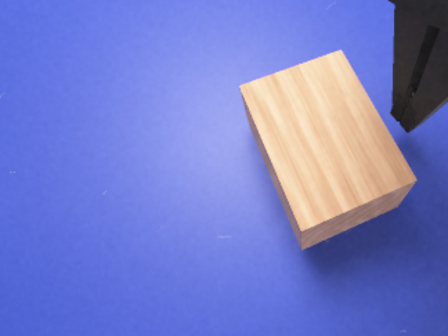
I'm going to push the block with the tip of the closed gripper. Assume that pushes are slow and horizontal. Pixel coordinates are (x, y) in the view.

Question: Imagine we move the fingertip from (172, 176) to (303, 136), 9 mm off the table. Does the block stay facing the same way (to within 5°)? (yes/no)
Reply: no
